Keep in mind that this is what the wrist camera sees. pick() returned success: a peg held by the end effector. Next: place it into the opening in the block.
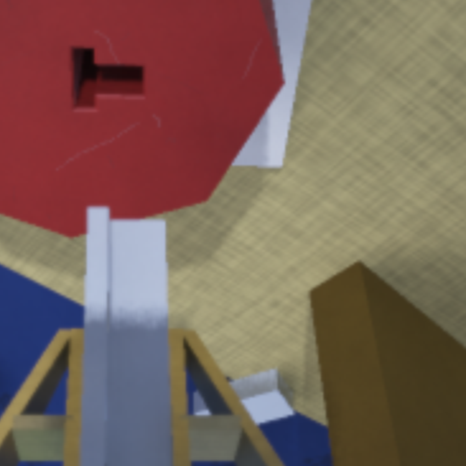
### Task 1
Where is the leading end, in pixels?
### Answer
(126, 229)
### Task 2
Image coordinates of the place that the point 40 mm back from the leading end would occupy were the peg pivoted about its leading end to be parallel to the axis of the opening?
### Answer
(112, 436)
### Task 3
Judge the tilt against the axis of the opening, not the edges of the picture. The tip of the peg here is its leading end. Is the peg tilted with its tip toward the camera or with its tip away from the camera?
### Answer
It's tilted 10° with its tip toward the camera.
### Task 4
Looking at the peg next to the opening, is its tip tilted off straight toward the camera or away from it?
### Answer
Its tip is tilted off toward the camera.
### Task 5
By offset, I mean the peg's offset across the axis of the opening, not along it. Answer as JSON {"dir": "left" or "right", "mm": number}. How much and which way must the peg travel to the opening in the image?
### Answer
{"dir": "left", "mm": 5.3}
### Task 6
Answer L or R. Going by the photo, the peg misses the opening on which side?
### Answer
R
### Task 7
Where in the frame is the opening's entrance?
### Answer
(108, 81)
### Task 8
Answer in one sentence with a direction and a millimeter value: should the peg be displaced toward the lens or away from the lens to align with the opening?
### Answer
It should be displaced 7.1 mm toward the lens.
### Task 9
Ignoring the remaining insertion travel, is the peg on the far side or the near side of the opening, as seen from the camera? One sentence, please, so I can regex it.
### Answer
It is on the far side.
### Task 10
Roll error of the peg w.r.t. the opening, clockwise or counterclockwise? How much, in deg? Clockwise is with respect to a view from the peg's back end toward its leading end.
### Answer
0°
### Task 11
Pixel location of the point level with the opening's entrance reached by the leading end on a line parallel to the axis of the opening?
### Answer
(134, 116)
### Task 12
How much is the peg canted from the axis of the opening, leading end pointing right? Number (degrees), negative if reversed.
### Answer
-3
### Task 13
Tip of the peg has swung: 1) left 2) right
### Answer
1
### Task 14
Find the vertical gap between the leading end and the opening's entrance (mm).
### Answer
31.2 mm
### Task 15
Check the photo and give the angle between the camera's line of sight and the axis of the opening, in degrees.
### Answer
33°
